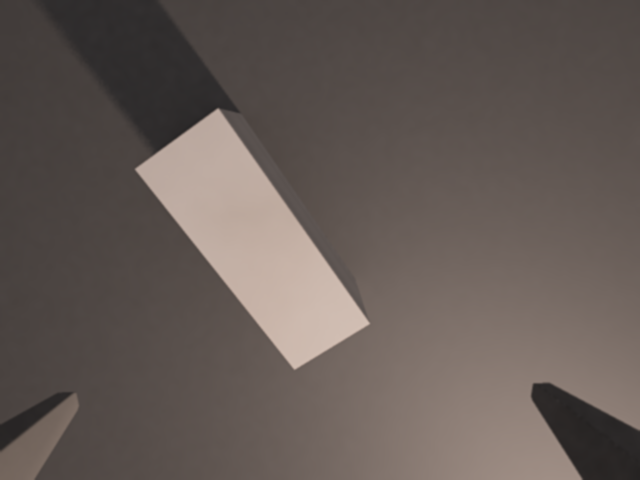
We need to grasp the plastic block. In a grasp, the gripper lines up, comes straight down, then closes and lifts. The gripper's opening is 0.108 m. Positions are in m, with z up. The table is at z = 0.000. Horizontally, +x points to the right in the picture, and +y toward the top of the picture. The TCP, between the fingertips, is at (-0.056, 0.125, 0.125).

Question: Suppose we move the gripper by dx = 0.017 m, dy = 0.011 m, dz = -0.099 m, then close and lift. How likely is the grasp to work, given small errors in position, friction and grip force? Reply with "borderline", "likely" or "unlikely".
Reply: unlikely

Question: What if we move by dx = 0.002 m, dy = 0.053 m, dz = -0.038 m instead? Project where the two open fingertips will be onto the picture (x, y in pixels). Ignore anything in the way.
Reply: (127, 156) and (494, 155)

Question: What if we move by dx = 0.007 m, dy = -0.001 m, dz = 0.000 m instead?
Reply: (108, 403) and (558, 394)
